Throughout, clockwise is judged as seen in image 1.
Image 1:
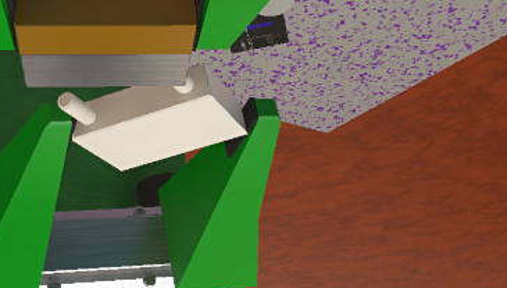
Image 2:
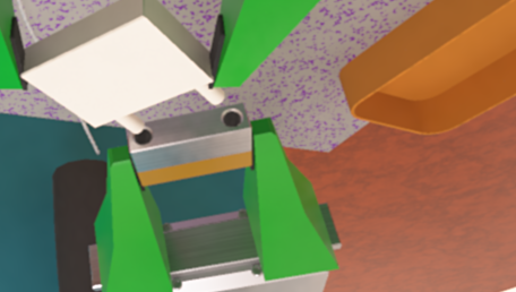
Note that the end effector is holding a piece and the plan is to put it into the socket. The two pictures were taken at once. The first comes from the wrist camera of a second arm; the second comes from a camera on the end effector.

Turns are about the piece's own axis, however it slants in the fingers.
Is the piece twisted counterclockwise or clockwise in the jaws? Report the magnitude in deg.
1° counterclockwise

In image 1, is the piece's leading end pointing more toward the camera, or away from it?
Toward
